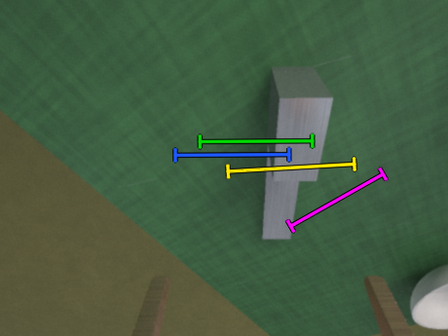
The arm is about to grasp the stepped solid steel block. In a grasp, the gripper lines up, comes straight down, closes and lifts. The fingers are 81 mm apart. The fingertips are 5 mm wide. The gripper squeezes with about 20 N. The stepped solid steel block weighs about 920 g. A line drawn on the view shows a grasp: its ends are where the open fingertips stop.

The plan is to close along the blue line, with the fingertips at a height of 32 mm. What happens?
A finger hits the stepped solid steel block on the way in.
